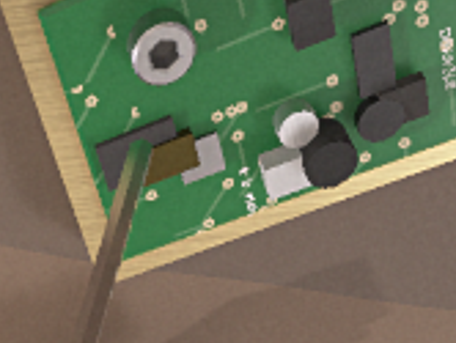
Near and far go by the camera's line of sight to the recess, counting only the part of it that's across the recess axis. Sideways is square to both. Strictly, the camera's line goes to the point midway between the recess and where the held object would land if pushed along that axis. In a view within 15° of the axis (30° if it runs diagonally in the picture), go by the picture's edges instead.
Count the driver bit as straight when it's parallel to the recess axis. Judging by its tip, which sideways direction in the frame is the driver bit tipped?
Right
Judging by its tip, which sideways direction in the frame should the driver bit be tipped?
Left
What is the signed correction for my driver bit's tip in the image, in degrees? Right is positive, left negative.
-19.4°
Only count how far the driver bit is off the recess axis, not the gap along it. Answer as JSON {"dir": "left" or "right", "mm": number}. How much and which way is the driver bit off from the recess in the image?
{"dir": "left", "mm": 6}
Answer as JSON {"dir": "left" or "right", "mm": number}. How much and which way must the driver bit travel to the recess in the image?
{"dir": "right", "mm": 6}
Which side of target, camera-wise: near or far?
Far.
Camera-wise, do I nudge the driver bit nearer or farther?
nearer
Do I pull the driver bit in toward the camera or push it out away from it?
Pull it in toward the camera, 5 mm.
